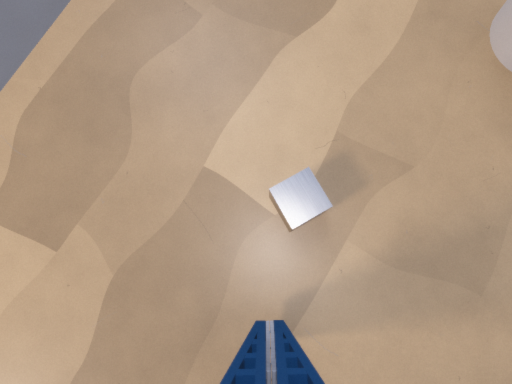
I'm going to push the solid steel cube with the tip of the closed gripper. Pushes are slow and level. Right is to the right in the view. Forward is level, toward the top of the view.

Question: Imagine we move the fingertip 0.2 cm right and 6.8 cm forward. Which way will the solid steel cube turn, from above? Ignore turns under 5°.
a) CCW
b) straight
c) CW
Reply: c
